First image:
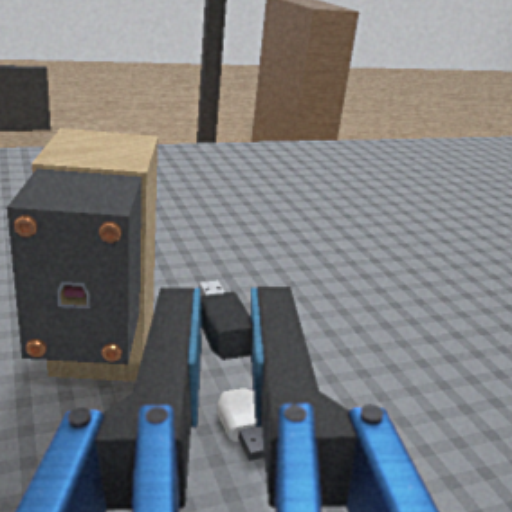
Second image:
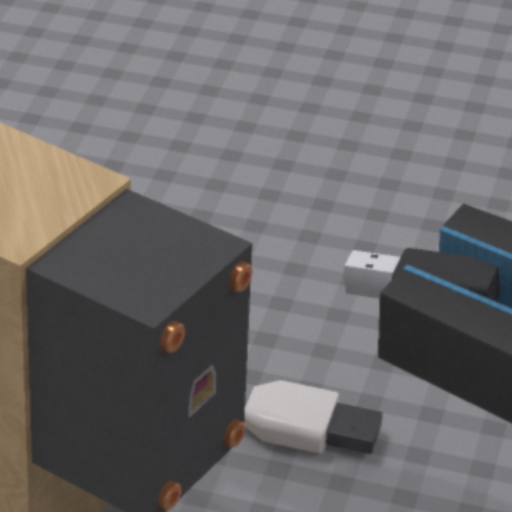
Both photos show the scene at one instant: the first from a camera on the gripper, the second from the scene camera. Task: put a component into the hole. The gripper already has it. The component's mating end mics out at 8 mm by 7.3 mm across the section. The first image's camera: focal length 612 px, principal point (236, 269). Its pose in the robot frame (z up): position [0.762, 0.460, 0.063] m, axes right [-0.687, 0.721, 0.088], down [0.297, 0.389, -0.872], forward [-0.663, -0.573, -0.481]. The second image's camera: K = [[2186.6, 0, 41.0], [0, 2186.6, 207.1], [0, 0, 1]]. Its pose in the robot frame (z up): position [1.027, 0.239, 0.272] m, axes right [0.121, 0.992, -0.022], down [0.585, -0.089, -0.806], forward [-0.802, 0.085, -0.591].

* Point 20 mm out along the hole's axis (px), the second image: (279, 426)
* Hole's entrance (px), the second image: (202, 389)
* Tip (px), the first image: (209, 292)
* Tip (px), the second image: (349, 270)
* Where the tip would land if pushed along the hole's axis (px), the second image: (312, 254)
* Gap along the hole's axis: 1.0 cm
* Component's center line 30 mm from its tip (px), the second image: (478, 289)
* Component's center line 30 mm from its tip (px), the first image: (233, 337)
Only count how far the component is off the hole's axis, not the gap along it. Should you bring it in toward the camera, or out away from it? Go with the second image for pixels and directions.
In toward the camera
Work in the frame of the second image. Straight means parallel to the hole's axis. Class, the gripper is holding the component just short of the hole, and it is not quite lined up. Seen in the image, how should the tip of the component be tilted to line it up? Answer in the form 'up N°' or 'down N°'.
up 14.4°
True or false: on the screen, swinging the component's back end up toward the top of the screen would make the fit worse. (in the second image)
True
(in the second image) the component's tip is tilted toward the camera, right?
yes
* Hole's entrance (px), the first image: (73, 295)
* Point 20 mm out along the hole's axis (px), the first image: (58, 330)
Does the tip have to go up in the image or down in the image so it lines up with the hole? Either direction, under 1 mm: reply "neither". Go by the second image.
Down
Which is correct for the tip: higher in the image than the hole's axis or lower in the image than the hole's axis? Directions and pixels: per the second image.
Higher
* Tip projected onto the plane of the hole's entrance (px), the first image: (209, 276)
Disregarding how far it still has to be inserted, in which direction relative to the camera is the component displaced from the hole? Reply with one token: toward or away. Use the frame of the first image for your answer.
toward
